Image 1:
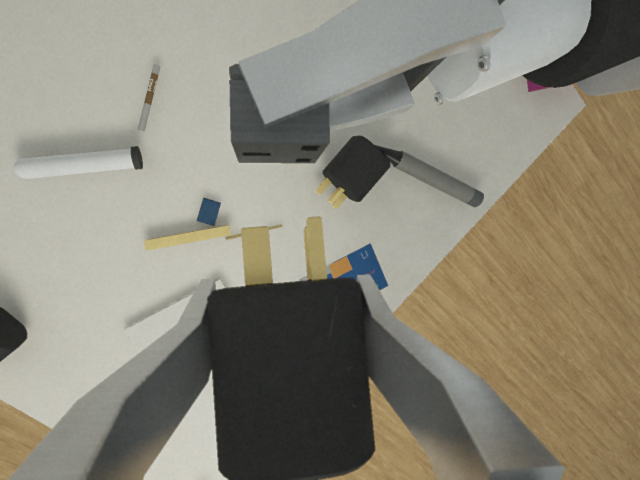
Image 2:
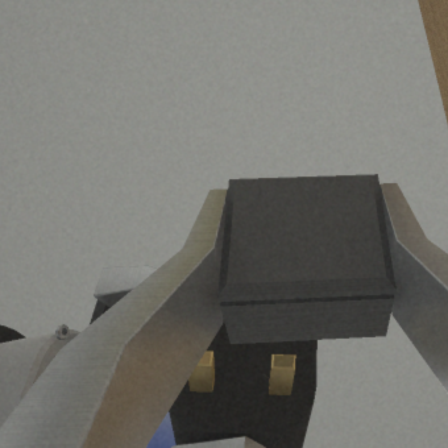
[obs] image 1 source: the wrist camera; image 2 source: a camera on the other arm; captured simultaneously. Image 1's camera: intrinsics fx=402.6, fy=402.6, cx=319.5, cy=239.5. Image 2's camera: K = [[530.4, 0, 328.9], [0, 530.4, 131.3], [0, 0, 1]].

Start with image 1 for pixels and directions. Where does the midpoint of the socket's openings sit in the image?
x=279, y=154
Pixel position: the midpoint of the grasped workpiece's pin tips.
x=280, y=225
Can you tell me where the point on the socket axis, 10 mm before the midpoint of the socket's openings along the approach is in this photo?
x=279, y=183
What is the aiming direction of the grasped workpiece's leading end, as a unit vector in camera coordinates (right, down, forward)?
[-0.09, -0.99, 0.08]
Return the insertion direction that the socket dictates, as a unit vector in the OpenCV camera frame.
[-0.02, -1.00, -0.02]
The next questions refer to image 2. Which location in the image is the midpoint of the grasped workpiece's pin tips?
x=246, y=325
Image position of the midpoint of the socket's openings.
x=307, y=281
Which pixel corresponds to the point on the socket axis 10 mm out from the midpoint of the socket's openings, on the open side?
x=307, y=300
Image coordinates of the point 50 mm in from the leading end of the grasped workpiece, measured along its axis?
x=243, y=398
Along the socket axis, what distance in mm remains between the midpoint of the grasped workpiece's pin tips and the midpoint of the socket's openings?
24.7 mm
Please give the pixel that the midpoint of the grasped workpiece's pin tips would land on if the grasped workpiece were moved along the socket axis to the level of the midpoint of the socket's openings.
x=236, y=281
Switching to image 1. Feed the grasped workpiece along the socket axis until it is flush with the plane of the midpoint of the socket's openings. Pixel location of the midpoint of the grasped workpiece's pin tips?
x=278, y=143
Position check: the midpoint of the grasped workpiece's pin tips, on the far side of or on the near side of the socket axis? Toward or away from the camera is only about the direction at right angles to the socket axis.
near side
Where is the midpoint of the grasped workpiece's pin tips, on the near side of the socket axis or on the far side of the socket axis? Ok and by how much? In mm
near side, 17.4 mm
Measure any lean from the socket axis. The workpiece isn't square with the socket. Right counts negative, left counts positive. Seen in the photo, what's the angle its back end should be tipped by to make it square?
3°
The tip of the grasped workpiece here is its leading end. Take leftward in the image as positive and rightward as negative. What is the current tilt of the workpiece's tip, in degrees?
3°
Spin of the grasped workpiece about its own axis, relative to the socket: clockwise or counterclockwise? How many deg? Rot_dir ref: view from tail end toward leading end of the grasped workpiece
counterclockwise, 3 degrees
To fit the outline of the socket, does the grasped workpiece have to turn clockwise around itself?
yes
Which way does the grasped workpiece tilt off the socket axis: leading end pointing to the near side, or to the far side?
far side
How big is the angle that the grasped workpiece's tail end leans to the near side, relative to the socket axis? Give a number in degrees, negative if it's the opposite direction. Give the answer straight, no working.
+6
